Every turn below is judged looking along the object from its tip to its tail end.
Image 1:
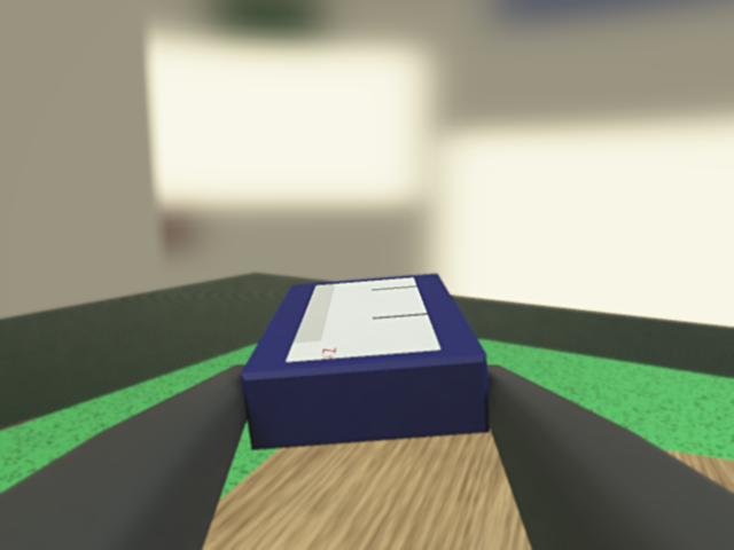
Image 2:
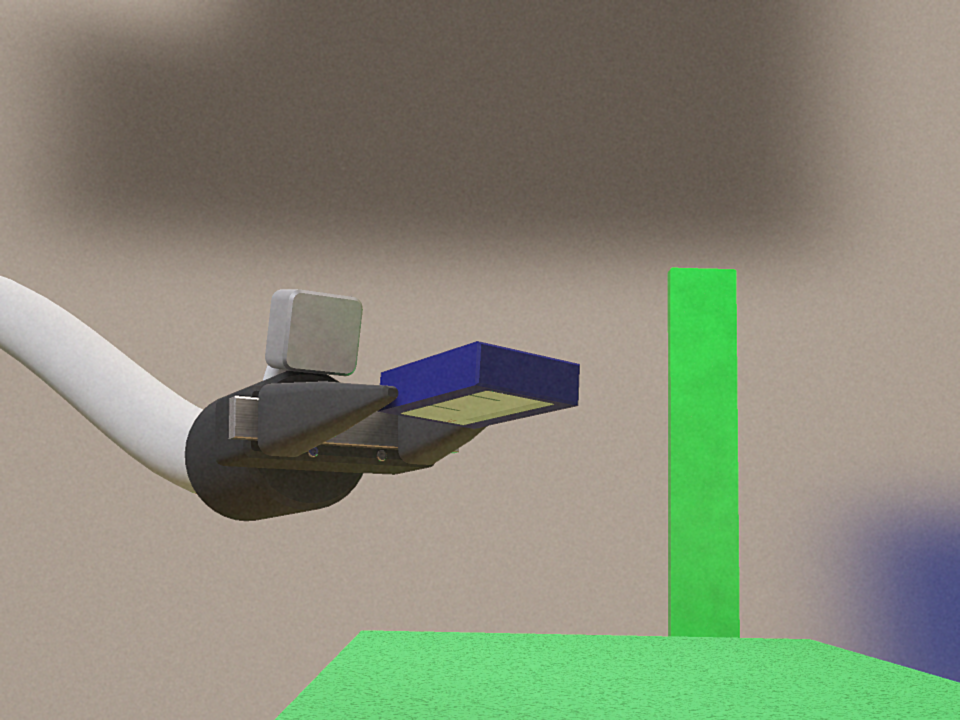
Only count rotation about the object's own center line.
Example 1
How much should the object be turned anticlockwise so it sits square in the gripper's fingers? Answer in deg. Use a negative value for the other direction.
4.8
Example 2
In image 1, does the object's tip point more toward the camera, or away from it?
Away
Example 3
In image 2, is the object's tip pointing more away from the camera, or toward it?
Toward
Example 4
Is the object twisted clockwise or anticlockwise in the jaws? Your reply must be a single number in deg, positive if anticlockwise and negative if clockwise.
-4.8
